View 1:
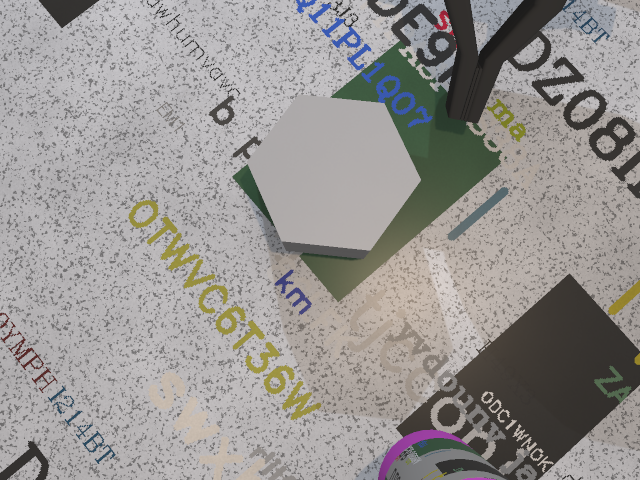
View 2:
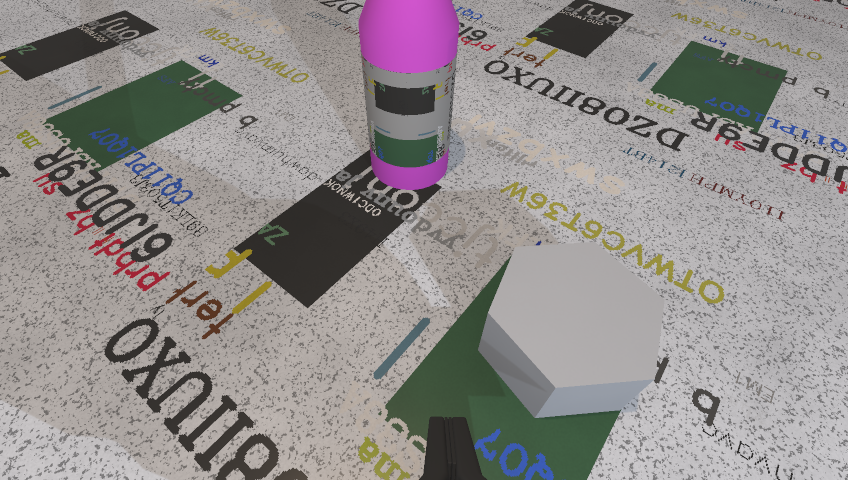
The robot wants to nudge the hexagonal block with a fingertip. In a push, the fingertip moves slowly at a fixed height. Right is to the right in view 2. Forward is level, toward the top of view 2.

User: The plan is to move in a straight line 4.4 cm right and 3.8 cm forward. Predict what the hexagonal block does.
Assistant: It slides along with almost no turn.

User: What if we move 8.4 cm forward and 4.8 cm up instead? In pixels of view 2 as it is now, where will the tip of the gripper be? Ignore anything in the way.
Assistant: (447, 148)

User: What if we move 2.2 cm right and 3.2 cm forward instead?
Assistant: (504, 348)
